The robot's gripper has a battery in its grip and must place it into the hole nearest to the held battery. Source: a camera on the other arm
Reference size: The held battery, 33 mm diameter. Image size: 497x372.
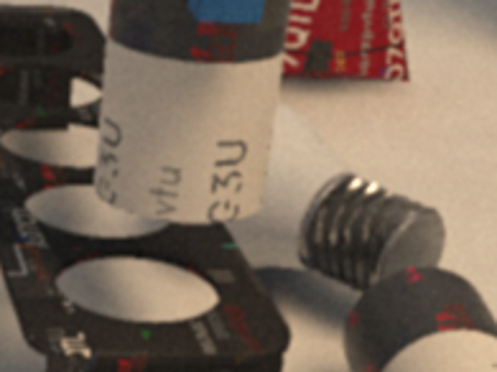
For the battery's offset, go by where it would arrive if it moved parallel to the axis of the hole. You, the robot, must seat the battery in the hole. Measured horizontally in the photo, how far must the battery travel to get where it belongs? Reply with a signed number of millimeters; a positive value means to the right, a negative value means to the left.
-5.7 mm

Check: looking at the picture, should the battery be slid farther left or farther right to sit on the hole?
Farther left

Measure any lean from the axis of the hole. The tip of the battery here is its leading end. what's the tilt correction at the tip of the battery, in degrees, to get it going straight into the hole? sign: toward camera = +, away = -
-3°
